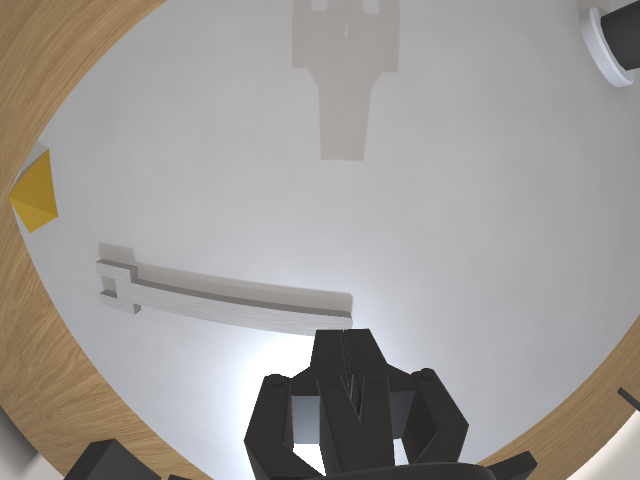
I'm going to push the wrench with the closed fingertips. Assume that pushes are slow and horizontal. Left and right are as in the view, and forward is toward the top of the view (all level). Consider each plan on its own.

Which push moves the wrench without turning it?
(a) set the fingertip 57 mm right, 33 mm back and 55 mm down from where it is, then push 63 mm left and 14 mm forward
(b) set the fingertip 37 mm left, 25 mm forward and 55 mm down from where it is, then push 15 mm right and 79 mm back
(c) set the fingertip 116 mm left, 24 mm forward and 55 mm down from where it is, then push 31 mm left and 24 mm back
(a)

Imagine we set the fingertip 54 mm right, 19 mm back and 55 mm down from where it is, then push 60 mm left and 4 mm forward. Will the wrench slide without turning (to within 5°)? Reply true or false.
true
